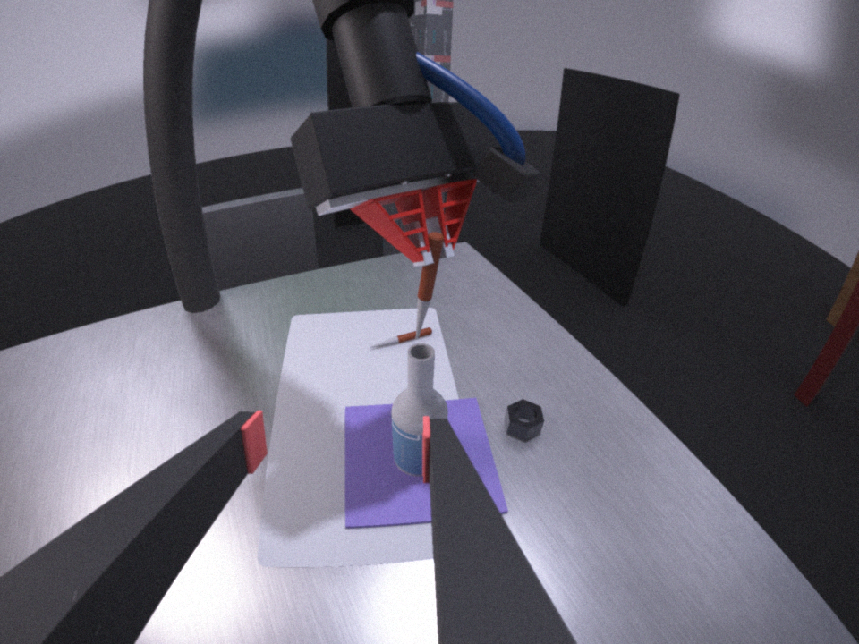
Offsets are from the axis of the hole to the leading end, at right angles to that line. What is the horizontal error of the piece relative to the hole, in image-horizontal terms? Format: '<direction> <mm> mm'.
left 4 mm
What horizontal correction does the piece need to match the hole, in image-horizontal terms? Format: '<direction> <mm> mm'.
right 4 mm
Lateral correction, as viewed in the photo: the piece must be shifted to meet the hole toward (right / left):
Right
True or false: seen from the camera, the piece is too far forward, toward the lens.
True
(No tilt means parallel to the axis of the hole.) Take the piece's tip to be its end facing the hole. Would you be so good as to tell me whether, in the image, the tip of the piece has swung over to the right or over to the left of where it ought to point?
It has swung 7.2° over to the left.
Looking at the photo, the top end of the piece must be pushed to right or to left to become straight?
left
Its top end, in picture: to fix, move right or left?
left
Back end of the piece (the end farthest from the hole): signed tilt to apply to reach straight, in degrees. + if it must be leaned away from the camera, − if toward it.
2.1°
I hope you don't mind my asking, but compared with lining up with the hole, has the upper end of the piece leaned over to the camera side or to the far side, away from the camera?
Camera side
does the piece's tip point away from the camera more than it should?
yes
